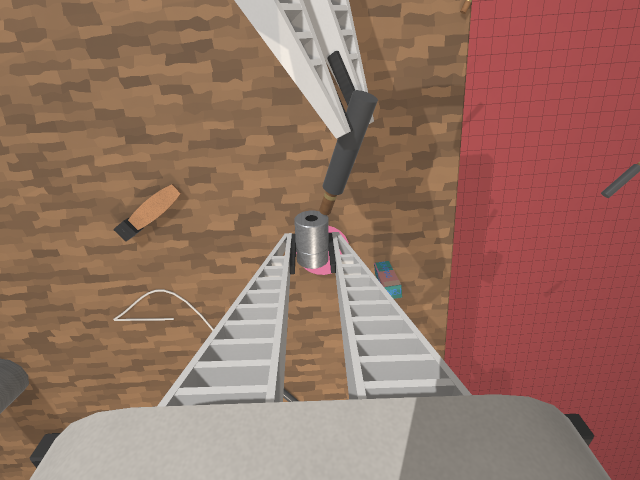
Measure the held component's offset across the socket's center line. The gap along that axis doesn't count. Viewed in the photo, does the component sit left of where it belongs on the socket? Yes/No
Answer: No
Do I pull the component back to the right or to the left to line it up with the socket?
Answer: left
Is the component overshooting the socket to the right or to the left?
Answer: right
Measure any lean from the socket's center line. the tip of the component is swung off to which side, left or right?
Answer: left
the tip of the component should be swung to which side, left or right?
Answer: right
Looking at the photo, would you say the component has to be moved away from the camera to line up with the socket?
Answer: No
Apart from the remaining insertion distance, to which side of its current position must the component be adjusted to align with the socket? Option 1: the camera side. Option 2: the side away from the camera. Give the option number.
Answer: 1
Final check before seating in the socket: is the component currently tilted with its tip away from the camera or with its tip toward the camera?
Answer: It is tilted with its tip 11° away from the camera.
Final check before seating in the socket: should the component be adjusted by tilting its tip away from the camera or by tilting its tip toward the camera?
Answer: It should be adjusted by tilting its tip 11° toward the camera.
